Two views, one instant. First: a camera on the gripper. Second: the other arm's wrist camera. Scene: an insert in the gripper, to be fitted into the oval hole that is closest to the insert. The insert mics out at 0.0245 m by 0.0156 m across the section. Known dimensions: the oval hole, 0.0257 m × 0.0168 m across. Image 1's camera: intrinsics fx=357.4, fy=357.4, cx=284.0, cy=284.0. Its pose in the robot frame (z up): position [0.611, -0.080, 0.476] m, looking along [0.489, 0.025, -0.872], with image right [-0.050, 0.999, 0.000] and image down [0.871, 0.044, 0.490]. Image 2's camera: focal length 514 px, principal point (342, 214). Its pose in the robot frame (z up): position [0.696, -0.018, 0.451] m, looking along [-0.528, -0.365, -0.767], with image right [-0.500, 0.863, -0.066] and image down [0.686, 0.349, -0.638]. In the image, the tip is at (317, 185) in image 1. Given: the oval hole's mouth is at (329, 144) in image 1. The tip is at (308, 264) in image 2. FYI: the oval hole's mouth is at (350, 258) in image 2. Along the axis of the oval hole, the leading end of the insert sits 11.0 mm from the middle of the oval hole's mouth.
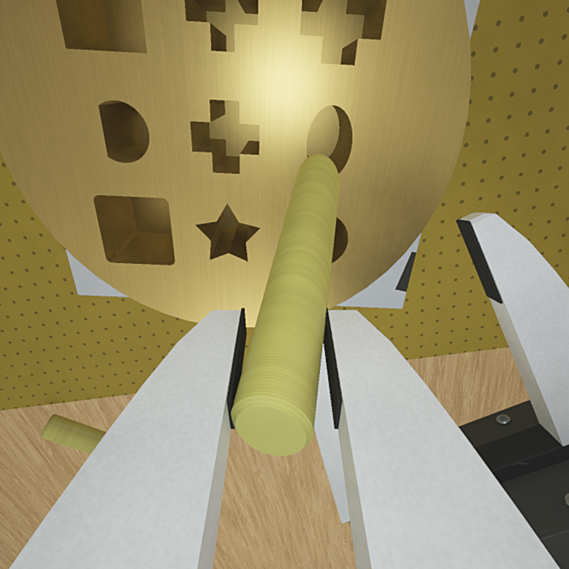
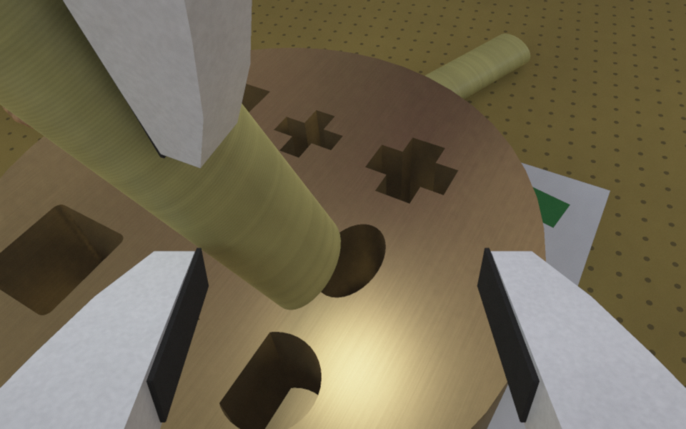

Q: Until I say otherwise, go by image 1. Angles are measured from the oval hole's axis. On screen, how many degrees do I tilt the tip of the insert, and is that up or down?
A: 16°, down
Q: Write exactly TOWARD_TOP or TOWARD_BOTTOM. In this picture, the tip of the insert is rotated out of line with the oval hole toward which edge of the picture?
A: TOWARD_TOP
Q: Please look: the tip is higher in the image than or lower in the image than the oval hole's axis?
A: Lower
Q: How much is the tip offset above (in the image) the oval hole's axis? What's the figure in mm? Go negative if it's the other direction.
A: -12.3
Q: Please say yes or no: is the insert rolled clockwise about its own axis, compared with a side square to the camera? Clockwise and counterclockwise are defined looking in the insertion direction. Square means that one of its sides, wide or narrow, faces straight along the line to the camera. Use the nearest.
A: No
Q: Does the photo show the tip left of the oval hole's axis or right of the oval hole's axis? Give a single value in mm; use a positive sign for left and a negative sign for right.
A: 4.6
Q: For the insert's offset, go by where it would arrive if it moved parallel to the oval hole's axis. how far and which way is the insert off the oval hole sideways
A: 4.6 mm left
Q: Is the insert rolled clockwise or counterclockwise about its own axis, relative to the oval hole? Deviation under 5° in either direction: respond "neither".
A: neither
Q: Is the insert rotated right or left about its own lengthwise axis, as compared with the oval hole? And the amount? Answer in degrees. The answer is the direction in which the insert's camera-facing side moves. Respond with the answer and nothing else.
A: Left, 3°
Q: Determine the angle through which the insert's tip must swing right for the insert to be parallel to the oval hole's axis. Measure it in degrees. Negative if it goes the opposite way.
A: -9
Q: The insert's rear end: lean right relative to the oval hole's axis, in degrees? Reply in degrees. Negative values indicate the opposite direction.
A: -9
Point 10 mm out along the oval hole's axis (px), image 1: (332, 148)
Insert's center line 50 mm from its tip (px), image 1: (299, 283)
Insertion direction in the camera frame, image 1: [0.00, -0.49, 0.87]
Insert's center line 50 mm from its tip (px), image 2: (189, 148)
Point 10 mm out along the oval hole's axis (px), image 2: (348, 236)
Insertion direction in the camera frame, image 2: [0.07, 0.64, 0.77]
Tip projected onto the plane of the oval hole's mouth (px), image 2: (313, 288)
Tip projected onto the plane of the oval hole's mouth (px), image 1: (315, 178)
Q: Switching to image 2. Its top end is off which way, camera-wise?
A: Toward the camera.
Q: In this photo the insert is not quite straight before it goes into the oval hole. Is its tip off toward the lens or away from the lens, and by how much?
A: Away from the lens, 8°
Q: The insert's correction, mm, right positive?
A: 10.9 mm
